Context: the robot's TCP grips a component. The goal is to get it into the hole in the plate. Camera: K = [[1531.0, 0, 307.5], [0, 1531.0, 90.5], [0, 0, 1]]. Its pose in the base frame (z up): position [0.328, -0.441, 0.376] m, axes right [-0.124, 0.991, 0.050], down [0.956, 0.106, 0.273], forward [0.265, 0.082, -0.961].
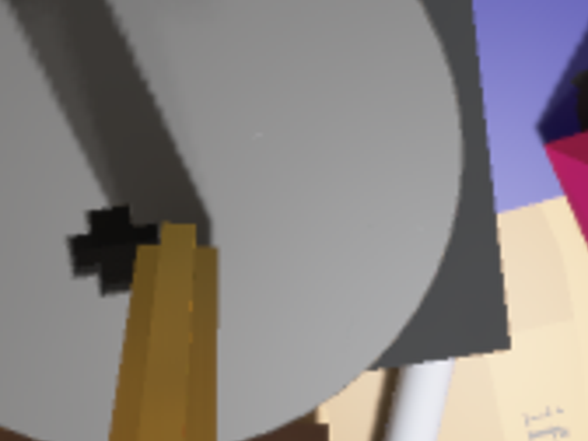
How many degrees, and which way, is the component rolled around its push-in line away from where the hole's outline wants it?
11° clockwise.
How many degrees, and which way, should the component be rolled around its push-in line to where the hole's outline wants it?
11° counterclockwise.
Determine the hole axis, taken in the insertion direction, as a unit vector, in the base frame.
[0.00, 0.00, -1.00]
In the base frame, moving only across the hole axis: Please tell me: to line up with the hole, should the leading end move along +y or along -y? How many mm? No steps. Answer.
7.1 mm -y
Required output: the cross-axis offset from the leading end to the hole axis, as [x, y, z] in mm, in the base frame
[0.7, -7.1, 0.0]
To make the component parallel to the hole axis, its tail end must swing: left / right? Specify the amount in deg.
0°
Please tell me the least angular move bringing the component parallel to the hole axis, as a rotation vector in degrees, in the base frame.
[0, 0, 0]
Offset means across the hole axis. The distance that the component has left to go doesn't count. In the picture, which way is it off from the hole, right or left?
right
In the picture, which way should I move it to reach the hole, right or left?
left
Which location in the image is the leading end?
(178, 260)
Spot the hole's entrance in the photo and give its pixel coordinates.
(114, 250)
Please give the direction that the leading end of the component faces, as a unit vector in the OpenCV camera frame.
[-0.05, -0.27, 0.96]
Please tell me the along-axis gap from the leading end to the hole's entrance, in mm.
2.8
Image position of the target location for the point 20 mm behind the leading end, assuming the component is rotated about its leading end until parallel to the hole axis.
(171, 337)
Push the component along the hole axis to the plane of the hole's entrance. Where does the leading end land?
(179, 250)
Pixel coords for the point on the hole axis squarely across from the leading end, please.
(113, 260)
